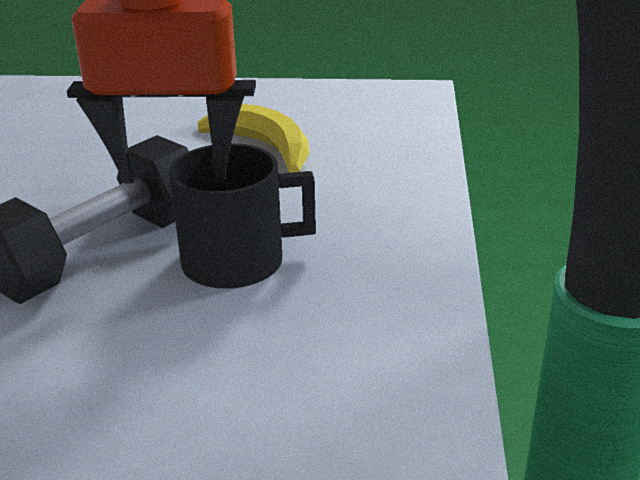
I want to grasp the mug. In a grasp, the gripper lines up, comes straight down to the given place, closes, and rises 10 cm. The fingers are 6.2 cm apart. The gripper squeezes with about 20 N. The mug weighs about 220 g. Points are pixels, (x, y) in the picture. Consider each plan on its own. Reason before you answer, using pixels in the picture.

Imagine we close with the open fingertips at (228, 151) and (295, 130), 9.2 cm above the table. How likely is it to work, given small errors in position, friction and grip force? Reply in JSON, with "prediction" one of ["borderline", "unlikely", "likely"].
Way in: clear.
Between the pads: nothing. They close 0.8 cm short of it.
Answer: {"prediction": "unlikely"}

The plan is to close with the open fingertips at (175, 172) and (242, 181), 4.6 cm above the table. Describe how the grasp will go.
Way in: a finger hits the dumbbell at (171, 153).
Answer: A finger hits the dumbbell on the way in.

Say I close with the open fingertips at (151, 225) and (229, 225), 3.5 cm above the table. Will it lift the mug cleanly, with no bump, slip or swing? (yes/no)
Way in: clear.
The fingers overlap it by 5.0 cm from their tips.
Width at the pads: 0.3 cm
Once gripped, the pads press on it head-on.
Weight: about 220 g
Center of mass: (236, 221), 4.6 cm horizontally from the middle of where it's gripped
The pads can hold that.
Answer: yes

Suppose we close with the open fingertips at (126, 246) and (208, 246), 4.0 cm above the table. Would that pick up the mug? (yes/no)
Way in: a finger hits the mug at (215, 193).
Answer: no
